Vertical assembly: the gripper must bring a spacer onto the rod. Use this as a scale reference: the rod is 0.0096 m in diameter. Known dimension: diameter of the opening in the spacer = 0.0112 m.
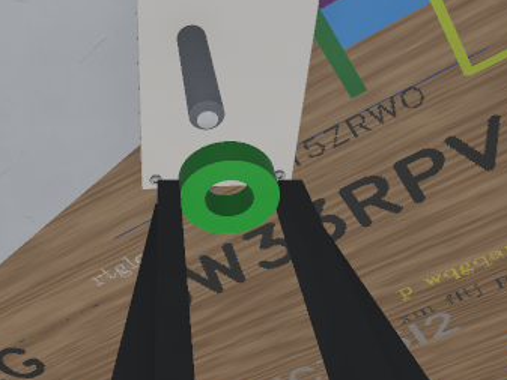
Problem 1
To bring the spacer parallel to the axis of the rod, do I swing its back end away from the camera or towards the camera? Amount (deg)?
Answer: Away, 1°
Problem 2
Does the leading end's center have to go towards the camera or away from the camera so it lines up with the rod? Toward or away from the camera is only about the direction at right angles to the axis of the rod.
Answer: Towards
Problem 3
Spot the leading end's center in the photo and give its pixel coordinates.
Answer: (226, 177)
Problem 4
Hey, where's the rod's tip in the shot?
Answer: (207, 120)
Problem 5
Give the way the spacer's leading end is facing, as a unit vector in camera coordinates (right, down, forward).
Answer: [0.00, -0.53, 0.85]
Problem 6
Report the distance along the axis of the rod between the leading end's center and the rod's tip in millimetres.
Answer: 20.2 mm
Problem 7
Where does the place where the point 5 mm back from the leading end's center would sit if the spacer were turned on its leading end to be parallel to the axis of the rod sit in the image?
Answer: (229, 192)
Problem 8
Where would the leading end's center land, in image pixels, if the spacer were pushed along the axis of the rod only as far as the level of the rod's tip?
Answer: (215, 125)
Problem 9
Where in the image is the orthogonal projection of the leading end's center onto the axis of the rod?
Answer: (217, 172)
